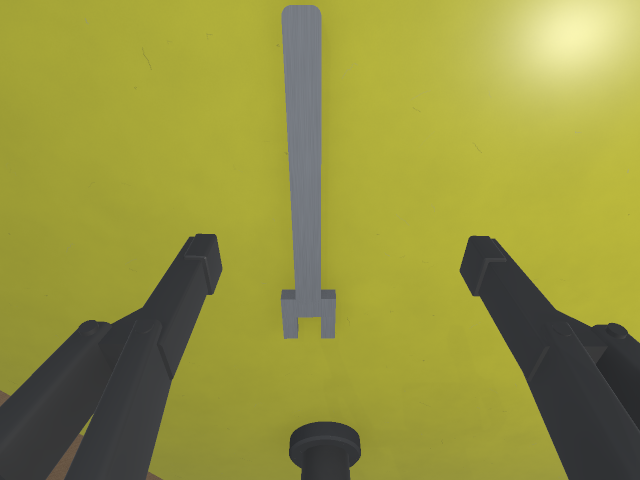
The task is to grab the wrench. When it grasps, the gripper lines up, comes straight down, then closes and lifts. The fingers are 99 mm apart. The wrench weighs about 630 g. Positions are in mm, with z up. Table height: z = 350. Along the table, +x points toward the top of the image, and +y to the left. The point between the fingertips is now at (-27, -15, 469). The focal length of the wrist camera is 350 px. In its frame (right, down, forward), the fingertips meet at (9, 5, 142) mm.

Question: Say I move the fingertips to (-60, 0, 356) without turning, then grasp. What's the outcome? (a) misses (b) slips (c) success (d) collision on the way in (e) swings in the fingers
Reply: c

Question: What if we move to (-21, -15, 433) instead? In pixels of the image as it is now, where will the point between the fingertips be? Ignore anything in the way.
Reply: (338, 201)

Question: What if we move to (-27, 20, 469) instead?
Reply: (257, 253)

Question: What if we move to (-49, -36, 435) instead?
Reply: (377, 250)

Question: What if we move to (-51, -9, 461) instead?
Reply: (327, 287)

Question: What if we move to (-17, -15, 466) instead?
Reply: (342, 230)

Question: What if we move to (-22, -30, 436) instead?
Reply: (370, 204)

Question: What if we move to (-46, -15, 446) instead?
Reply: (338, 258)

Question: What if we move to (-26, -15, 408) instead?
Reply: (336, 187)
